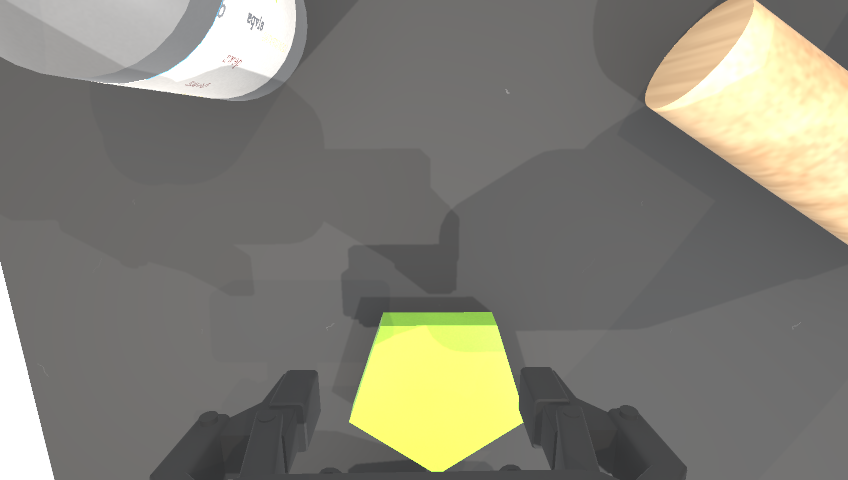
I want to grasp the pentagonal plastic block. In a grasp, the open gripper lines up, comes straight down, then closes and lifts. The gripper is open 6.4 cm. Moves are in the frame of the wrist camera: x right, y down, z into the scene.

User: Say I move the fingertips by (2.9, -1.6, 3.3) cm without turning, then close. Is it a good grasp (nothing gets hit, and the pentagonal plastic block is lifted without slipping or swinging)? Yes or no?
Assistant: No

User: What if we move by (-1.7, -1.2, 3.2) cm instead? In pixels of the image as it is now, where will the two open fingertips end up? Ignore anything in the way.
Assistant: (296, 332) and (459, 330)

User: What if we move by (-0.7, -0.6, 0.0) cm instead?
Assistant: (297, 373) and (497, 371)

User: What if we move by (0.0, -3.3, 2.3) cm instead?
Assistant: (334, 282) and (505, 281)

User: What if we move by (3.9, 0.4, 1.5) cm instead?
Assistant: (439, 388) and (619, 386)

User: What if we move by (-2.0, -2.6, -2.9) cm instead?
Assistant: (216, 330) and (467, 327)
